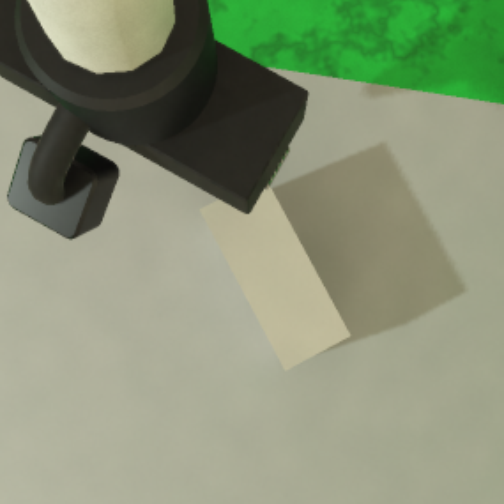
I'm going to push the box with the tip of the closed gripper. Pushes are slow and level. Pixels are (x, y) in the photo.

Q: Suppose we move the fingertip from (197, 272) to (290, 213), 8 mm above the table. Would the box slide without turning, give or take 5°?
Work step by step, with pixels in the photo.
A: In the photo, it goes mostly right.
The center of mass is at (274, 275).
The push's line passes above the center of mass.
Pushing right, above the center of mass, turns it clockwise.
Answer: No
